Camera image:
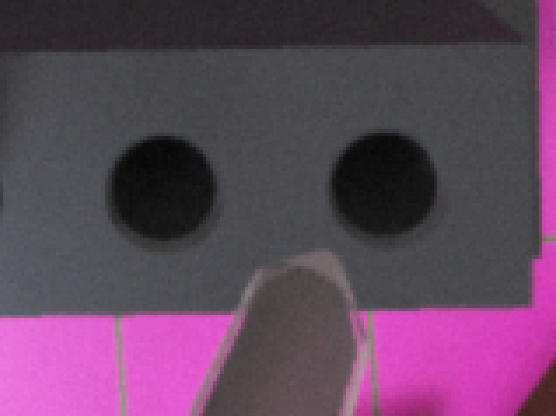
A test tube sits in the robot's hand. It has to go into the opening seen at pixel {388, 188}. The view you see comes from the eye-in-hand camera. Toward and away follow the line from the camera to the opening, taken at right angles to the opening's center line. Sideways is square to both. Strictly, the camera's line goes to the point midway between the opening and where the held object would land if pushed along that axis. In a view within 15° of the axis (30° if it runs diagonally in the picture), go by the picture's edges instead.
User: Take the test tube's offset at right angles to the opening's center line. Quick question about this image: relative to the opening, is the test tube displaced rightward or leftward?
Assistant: It's displaced leftward.

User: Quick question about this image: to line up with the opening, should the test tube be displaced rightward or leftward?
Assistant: It should be displaced rightward.

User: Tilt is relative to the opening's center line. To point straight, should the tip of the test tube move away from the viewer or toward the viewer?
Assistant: toward

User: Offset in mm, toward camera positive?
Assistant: 8 mm

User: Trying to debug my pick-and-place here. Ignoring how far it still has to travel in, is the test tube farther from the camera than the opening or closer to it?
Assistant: Closer

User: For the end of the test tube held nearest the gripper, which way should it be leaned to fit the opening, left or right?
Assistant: right

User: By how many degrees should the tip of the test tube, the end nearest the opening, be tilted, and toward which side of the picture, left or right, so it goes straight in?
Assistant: 25.6° to the left

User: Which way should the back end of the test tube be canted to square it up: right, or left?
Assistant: It should be canted right.
